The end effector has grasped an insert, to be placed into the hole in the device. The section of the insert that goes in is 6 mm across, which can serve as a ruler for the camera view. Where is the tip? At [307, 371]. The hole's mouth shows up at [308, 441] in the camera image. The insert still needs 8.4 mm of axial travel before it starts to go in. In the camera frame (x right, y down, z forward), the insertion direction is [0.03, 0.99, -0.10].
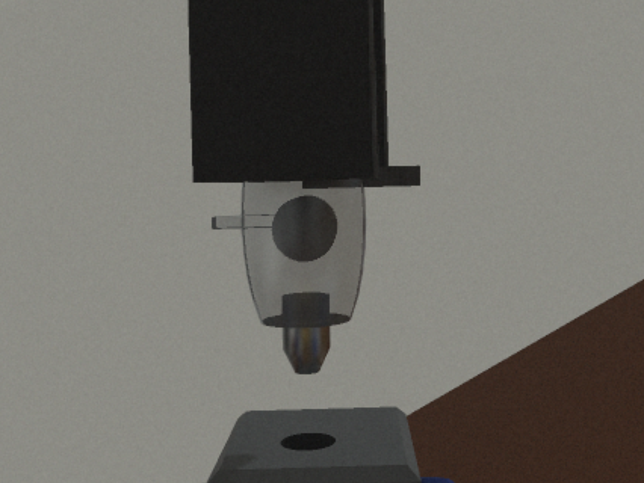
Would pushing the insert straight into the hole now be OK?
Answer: Yes. It's lined up and straight, so push it straight in.
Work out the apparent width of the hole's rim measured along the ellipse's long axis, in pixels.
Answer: 55 px
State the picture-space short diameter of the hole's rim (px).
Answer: 18 px
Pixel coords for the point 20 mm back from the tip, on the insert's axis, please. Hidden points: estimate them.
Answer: [303, 209]
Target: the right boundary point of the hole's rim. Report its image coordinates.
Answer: [335, 440]
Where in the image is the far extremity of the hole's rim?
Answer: [307, 432]
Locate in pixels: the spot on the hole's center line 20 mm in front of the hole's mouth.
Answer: [304, 276]
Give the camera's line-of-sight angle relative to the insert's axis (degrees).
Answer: 77°
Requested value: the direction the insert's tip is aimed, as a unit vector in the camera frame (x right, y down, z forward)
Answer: [0.03, 0.99, -0.10]
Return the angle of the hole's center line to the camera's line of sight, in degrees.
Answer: 73°
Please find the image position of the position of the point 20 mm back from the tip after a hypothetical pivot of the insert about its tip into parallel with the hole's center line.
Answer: [303, 209]
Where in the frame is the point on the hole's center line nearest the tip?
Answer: [306, 371]
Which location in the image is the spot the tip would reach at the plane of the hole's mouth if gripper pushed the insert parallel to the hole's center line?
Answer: [308, 441]
